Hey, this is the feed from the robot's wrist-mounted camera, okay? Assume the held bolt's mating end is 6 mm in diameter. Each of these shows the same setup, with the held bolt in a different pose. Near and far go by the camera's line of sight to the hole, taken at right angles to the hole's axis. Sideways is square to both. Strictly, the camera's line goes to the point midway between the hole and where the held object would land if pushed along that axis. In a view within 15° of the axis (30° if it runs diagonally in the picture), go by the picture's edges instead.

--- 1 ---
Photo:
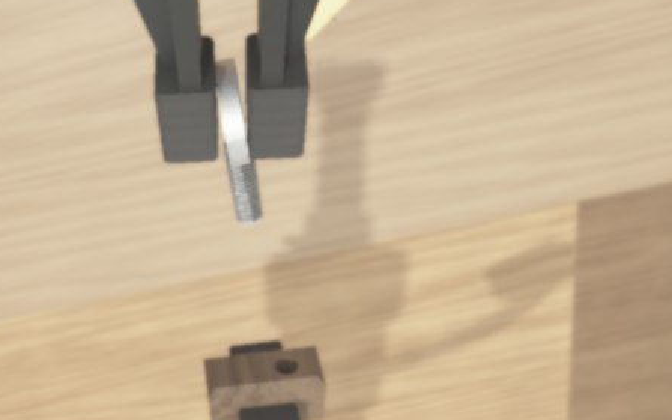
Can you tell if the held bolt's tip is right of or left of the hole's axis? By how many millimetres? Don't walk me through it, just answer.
left, 8.1 mm
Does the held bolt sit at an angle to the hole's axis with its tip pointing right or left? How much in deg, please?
right, 5.7°
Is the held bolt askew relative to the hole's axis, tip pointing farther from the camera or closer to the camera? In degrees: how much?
farther, 0.5°
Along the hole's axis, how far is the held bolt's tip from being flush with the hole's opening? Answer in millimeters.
48.0 mm

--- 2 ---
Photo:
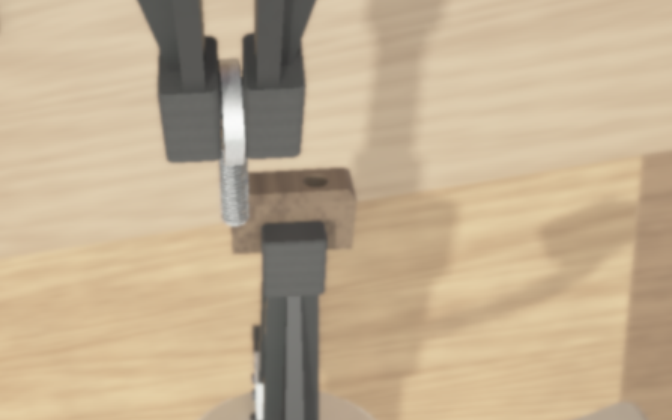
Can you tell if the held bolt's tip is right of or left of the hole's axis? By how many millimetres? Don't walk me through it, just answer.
left, 18.2 mm
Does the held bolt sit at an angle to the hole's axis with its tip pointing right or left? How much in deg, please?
left, 0.7°
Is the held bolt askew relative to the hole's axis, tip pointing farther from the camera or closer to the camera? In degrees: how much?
farther, 2.8°
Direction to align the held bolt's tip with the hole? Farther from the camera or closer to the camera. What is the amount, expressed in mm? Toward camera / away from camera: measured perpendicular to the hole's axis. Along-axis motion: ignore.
farther, 28.6 mm
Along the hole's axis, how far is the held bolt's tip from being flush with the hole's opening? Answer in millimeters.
9.0 mm

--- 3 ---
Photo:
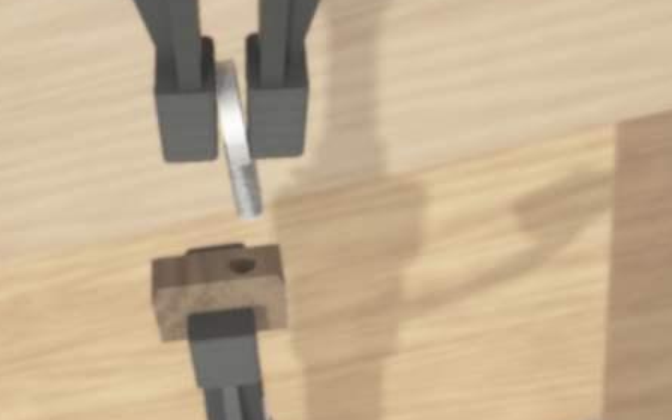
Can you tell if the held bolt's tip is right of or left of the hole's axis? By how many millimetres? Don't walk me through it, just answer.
right, 2.9 mm
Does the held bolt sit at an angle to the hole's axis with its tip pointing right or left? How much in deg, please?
right, 3.9°
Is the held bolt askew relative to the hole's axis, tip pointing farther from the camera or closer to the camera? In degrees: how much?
farther, 2.3°
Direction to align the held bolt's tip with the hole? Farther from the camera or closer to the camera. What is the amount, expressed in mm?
closer, 0.1 mm
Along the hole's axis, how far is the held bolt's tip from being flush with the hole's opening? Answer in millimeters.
14.5 mm

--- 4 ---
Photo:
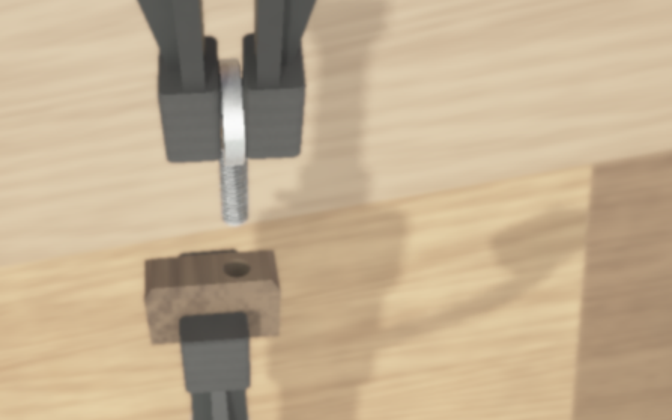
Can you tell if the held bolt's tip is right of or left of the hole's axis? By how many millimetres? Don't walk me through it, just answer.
0.0 mm
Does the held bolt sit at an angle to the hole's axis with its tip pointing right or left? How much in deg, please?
right, 0.1°
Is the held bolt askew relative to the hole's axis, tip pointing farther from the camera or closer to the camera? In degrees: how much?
farther, 0.2°
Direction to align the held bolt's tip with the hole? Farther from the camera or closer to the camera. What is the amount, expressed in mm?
farther, 0.1 mm
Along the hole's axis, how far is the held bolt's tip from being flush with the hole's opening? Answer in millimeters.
13.9 mm

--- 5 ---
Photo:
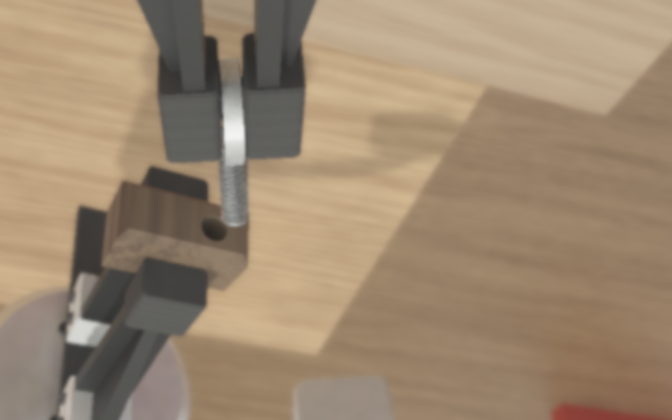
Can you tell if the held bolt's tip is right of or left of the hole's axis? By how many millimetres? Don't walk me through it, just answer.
right, 2.0 mm
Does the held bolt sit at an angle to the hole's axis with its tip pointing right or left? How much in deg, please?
right, 32.9°
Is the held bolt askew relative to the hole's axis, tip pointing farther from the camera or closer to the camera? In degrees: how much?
closer, 7.5°
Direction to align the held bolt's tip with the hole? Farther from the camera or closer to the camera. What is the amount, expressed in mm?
farther, 1.1 mm
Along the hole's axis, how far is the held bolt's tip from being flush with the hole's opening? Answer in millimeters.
9.2 mm

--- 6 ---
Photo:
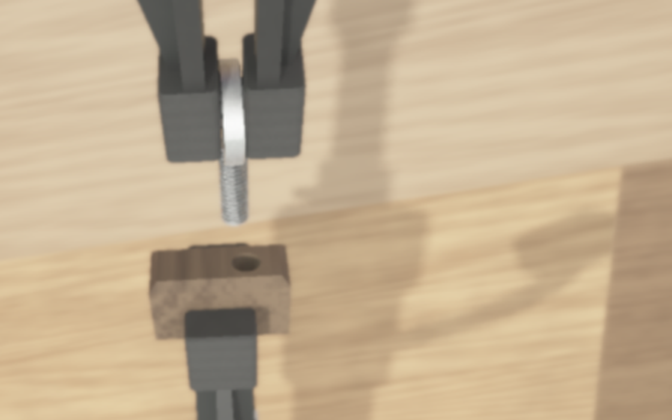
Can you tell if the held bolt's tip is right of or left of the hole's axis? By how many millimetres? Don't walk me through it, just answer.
left, 2.1 mm
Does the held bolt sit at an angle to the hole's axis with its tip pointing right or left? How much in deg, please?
0.0°
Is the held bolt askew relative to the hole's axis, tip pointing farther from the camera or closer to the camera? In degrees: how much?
0.0°
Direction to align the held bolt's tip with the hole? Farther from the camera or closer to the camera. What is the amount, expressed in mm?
closer, 3.8 mm
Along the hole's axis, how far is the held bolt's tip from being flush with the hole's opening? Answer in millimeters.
8.9 mm

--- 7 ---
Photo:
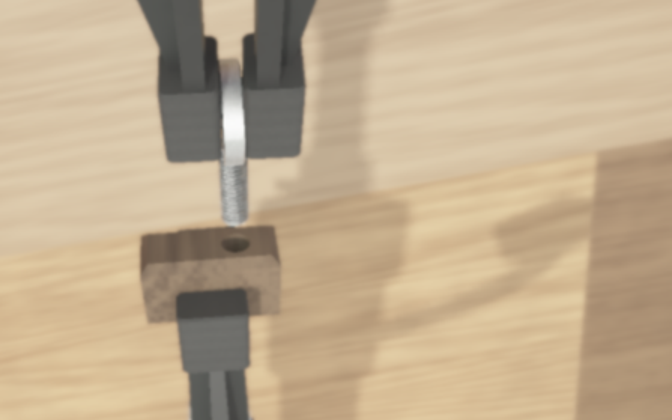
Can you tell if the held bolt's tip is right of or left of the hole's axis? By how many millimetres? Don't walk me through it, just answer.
0.0 mm
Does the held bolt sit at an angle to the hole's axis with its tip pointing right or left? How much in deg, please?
0.0°
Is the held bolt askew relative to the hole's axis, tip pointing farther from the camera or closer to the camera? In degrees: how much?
0.0°
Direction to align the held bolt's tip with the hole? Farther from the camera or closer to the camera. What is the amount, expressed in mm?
0.0 mm
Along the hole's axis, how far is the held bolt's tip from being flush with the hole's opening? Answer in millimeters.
6.8 mm

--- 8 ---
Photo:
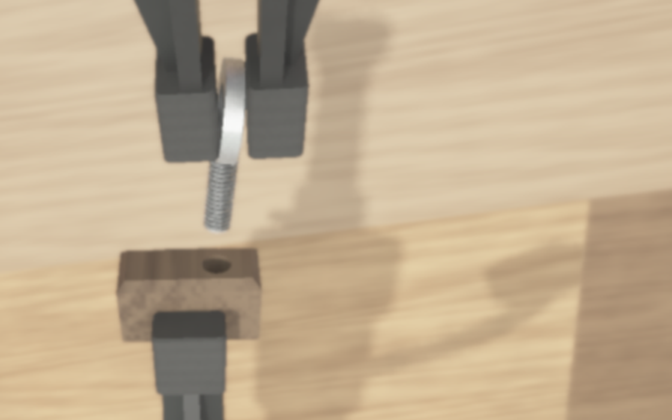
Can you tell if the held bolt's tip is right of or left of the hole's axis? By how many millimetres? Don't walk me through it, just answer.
0.0 mm
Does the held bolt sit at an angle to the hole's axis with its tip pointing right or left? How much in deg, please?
left, 6.1°
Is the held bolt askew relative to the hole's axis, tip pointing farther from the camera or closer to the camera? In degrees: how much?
closer, 6.5°
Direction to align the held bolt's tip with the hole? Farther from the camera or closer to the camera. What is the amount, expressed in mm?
closer, 3.0 mm
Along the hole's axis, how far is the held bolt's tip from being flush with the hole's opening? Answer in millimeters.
7.5 mm
